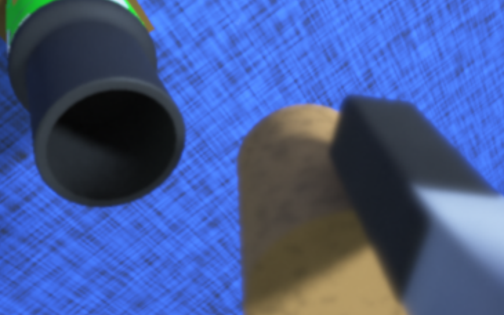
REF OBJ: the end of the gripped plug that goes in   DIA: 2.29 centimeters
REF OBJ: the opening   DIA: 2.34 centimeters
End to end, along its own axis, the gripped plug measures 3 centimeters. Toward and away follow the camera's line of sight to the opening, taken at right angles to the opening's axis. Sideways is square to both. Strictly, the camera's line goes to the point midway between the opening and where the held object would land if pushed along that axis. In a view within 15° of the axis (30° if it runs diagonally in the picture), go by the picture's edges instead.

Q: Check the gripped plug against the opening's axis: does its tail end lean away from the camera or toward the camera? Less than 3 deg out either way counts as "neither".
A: Toward
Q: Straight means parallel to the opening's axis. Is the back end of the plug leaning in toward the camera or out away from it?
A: toward
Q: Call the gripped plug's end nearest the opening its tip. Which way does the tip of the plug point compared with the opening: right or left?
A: Right
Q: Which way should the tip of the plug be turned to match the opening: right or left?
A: Left
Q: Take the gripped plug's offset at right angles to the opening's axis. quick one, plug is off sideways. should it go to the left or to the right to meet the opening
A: to the left
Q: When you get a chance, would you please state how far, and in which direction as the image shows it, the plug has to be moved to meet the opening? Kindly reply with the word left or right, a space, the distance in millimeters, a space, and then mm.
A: left 26.1 mm
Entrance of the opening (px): (114, 147)
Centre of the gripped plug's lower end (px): (300, 163)
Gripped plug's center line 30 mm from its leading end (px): (348, 295)
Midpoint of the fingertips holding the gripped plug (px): (337, 241)
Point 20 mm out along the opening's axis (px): (138, 215)
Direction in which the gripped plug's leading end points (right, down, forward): [-0.07, -0.41, 0.91]
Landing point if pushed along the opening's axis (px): (254, 111)
